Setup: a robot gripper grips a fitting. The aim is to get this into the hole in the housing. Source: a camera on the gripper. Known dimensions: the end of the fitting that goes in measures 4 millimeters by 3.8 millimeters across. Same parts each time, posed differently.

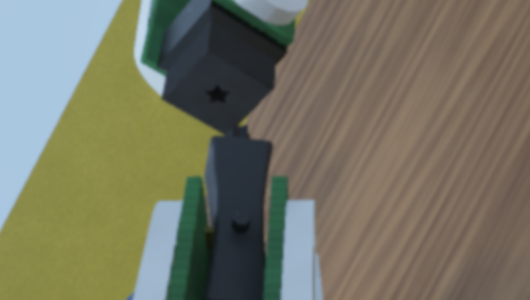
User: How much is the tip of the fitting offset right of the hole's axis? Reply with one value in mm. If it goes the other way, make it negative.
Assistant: 4.4
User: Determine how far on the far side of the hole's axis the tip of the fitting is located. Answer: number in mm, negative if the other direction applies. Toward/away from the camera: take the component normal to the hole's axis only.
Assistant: -0.8
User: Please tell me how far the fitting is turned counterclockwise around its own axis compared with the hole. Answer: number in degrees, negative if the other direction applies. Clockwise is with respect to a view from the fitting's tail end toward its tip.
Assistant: 28

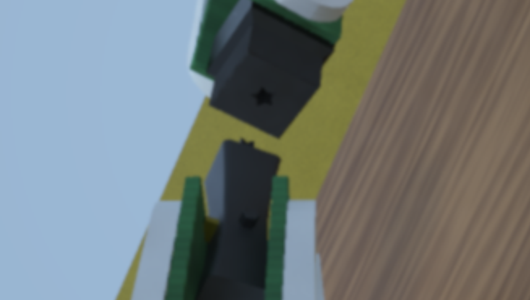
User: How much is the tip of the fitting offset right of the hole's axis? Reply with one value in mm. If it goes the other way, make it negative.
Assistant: -1.9
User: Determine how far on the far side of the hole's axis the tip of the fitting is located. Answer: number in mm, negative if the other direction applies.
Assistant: 5.5
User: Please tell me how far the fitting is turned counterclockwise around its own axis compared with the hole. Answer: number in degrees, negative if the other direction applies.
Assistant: 8

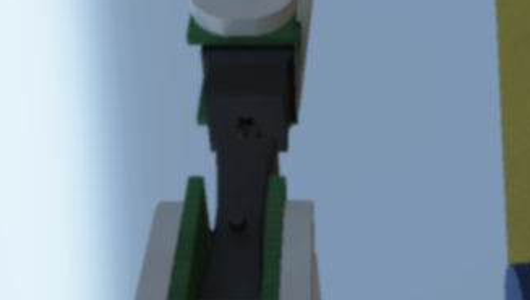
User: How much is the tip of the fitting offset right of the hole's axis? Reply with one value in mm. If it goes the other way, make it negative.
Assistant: 0.8
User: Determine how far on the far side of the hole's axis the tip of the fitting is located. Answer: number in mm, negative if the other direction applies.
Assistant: -6.5
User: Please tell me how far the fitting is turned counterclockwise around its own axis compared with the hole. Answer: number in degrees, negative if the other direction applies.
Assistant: 0

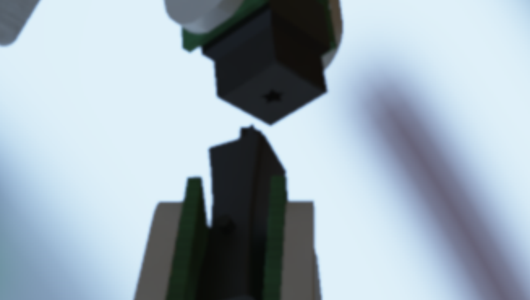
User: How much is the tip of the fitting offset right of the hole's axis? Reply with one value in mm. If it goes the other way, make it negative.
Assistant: -4.7
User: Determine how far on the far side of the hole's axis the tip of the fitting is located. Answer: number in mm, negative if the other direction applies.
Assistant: -5.8

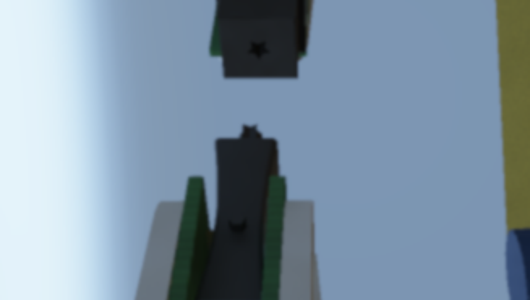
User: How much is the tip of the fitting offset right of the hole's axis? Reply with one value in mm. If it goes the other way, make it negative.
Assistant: 0.0
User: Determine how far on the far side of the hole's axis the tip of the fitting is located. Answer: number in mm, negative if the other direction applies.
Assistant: 0.0
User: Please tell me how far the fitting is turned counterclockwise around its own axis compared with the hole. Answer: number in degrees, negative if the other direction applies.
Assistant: 0

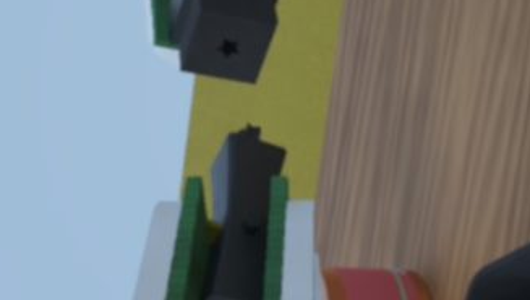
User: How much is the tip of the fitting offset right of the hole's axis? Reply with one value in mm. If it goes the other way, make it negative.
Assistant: 2.1
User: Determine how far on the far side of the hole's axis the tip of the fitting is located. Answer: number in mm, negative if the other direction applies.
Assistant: 4.8
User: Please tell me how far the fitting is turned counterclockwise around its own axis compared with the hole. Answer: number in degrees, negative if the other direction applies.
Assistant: -5

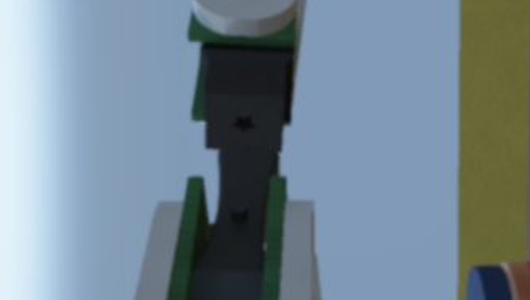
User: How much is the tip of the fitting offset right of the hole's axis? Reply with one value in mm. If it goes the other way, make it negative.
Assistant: 2.0
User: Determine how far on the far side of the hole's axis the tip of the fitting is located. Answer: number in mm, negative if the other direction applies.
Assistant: -3.0
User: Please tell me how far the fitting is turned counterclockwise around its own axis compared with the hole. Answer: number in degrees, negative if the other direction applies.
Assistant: 1

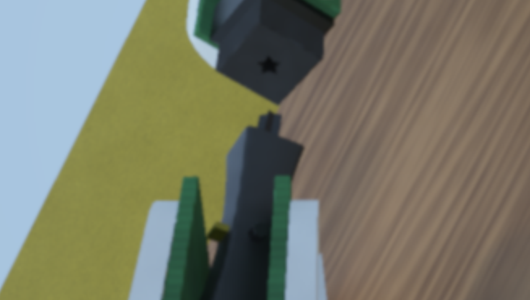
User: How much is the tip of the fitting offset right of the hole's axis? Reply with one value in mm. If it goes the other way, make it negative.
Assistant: 1.2
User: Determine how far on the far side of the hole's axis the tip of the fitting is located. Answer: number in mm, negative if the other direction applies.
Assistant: -4.2
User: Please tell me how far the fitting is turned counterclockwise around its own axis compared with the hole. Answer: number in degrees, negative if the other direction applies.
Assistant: 11
